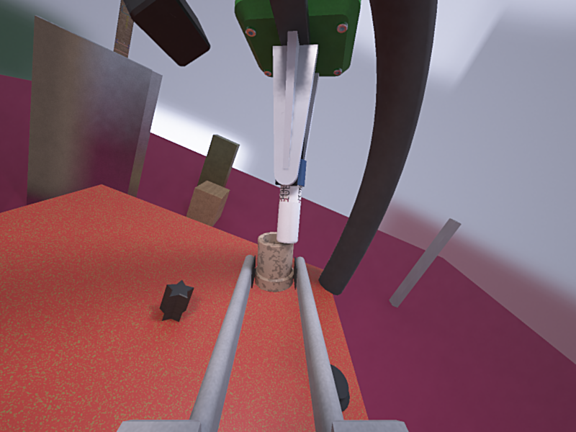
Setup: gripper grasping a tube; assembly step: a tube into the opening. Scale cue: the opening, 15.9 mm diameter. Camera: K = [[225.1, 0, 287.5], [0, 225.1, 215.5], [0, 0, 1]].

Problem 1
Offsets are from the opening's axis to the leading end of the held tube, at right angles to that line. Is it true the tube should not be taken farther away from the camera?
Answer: No
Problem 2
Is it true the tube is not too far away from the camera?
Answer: Yes
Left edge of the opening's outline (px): [262, 237]
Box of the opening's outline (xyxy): [262, 233, 289, 244]
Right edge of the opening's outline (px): [289, 239]
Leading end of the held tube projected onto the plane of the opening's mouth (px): [286, 244]
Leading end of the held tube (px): [286, 241]
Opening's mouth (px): [276, 238]
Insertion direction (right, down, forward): [-0.06, 0.95, 0.30]
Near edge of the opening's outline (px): [275, 244]
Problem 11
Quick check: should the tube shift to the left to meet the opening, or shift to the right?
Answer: It should shift to the left.
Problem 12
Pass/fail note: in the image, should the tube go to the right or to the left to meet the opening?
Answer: To the left
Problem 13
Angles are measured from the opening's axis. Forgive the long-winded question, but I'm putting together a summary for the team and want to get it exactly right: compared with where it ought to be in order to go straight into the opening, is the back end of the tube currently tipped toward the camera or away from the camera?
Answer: Away
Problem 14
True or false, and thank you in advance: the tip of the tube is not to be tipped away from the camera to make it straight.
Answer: False
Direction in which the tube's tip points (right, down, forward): [-0.08, 1.00, 0.04]
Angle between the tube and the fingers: 0°
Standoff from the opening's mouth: 1.6 mm
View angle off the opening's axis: 67°
